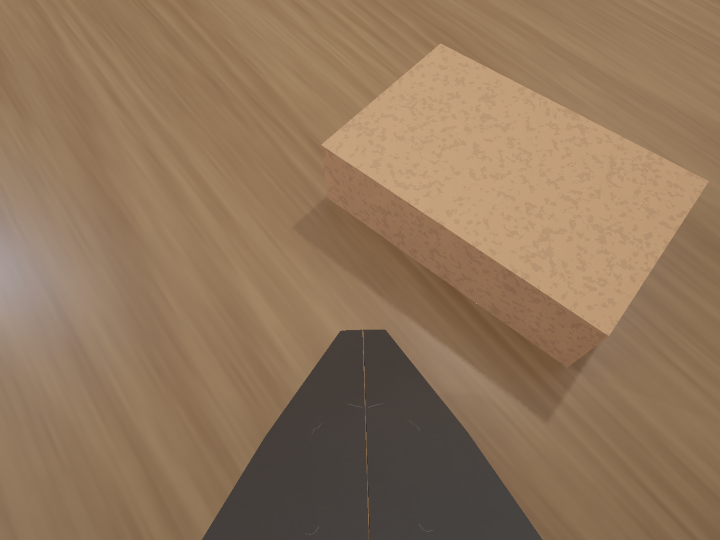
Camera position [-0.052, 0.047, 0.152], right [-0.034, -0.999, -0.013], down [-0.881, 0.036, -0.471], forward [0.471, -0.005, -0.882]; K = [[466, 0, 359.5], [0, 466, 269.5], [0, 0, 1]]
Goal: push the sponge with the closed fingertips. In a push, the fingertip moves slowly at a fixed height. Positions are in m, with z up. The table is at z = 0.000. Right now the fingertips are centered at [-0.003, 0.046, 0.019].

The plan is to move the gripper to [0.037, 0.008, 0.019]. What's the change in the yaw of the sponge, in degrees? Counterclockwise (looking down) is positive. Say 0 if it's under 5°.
0
